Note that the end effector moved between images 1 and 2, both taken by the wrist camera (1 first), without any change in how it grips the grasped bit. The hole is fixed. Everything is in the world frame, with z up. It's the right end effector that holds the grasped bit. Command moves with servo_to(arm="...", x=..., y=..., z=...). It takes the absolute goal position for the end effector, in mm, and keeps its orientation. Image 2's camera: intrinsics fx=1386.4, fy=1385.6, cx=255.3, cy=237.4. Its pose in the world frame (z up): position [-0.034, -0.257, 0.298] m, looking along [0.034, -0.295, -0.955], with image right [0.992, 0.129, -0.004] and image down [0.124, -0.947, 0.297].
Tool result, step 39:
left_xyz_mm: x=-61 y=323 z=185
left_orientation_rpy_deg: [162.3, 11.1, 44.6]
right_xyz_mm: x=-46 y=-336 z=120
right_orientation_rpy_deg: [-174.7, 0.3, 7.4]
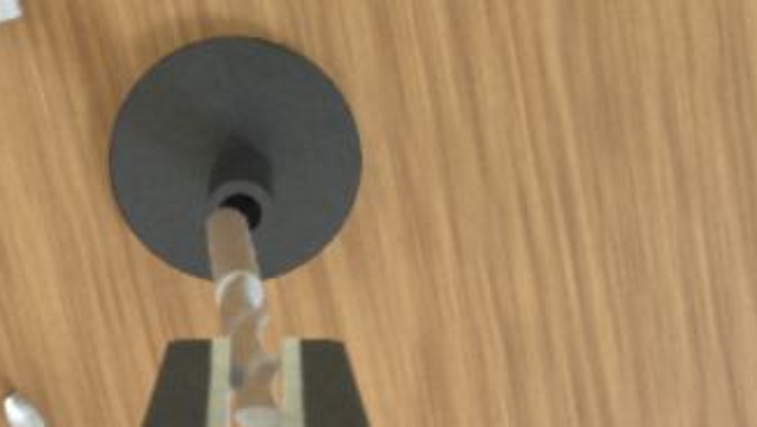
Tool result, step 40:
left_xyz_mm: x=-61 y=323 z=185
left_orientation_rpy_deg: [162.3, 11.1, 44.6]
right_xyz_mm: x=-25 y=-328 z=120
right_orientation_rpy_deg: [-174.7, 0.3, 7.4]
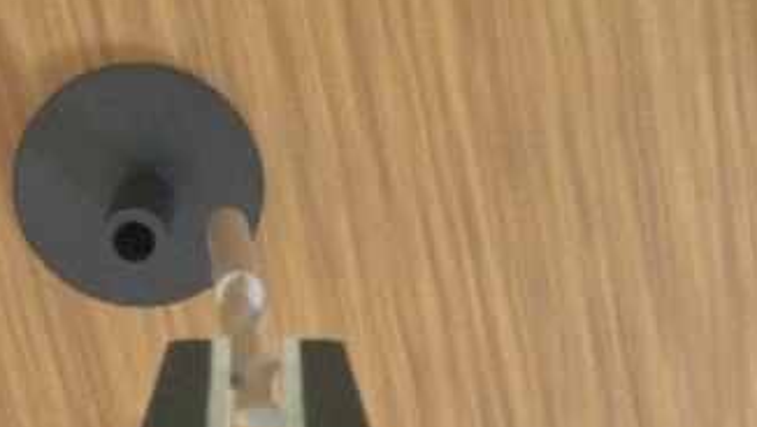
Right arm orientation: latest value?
[-174.7, 0.3, 7.4]

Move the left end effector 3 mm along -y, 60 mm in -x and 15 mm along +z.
servo_to(arm="left", x=-121, y=320, z=200)

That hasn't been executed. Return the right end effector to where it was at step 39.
servo_to(arm="right", x=-46, y=-336, z=120)
